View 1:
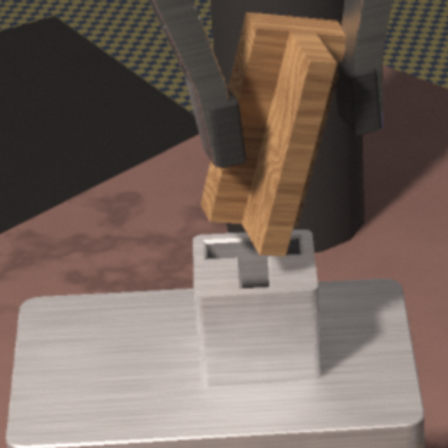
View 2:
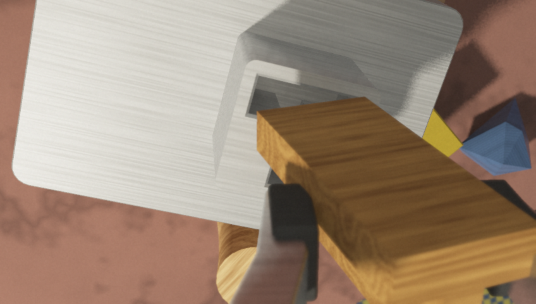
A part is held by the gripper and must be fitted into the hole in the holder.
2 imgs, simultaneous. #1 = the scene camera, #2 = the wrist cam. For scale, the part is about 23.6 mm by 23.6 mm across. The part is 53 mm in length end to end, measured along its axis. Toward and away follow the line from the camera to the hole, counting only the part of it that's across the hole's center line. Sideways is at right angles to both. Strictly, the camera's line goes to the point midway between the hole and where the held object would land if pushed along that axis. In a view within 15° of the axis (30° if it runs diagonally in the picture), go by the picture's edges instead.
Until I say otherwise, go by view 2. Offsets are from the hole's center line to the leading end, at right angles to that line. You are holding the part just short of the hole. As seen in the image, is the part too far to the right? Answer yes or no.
Yes
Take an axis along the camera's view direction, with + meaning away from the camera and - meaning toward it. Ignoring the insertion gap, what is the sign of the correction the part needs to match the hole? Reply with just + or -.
-
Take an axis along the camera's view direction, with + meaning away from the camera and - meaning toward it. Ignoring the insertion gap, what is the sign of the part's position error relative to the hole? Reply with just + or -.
+
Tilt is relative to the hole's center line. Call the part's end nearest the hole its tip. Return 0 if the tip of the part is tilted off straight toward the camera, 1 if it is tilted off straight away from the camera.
0
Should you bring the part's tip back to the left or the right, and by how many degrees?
The right, 13°
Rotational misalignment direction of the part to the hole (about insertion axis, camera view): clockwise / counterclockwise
counterclockwise
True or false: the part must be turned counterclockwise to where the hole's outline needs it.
False
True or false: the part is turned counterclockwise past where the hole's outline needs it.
True
